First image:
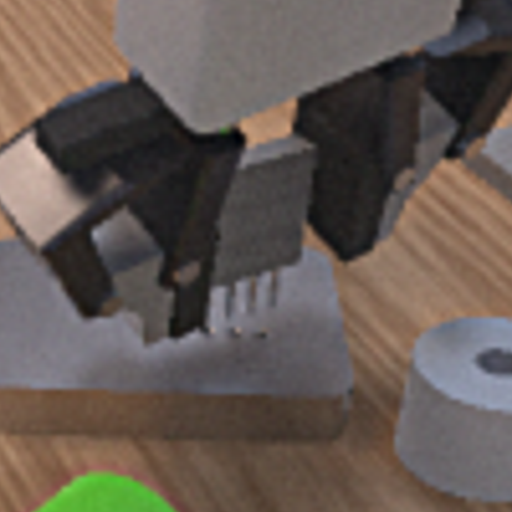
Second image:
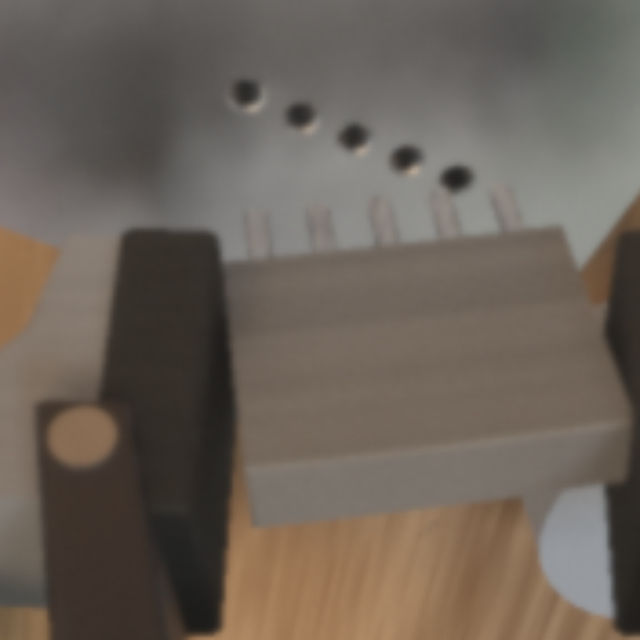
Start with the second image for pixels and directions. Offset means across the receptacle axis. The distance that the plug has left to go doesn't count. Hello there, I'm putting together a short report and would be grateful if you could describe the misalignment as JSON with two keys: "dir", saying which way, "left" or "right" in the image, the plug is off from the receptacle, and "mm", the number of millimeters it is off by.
{"dir": "right", "mm": 0.8}

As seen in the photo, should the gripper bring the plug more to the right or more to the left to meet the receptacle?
It should bring it more to the left.

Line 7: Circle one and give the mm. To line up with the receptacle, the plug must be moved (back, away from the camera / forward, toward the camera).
Forward, toward the camera, 3.9 mm

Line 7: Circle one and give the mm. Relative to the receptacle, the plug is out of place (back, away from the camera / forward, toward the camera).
Back, away from the camera, 3.9 mm

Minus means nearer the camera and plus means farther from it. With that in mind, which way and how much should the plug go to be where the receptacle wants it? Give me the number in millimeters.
-3.9 mm

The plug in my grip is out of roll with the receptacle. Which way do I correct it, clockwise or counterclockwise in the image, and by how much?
Clockwise, by 32.0°.

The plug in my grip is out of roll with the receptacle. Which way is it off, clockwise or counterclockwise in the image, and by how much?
Counterclockwise, by 32.0°.

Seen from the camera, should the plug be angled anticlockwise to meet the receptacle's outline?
No
